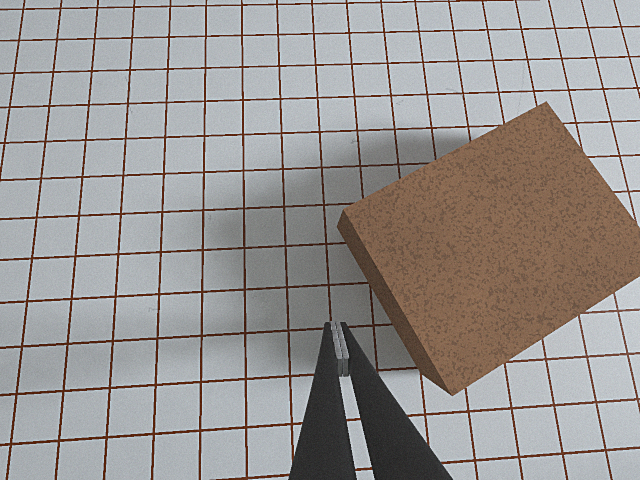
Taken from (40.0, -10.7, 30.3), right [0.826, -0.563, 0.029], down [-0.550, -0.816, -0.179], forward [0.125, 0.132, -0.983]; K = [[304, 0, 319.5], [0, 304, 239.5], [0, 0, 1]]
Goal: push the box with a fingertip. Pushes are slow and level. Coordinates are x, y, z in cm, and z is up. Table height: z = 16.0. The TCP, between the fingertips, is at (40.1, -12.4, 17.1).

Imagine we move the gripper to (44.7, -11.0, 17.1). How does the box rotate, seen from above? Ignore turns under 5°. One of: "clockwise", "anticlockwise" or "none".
clockwise
